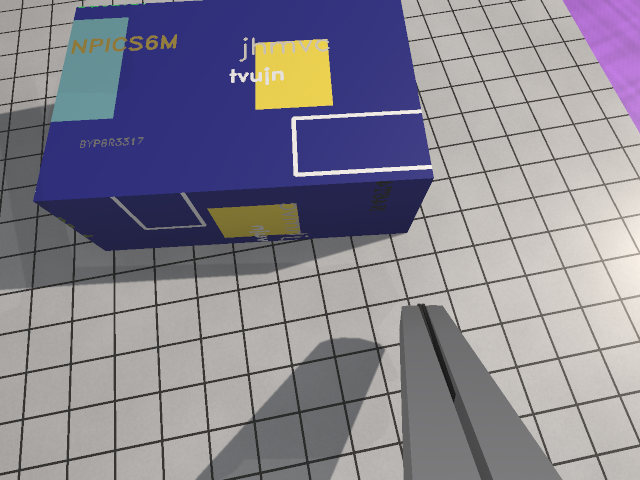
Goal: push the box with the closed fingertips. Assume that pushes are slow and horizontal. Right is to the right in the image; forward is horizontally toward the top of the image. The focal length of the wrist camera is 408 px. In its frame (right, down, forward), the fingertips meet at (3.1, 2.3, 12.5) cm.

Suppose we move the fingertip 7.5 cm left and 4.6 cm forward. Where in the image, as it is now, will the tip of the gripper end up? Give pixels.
(191, 183)

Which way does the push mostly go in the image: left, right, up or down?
left

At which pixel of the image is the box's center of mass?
(248, 124)

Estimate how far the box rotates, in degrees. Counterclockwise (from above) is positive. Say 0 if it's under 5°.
-19
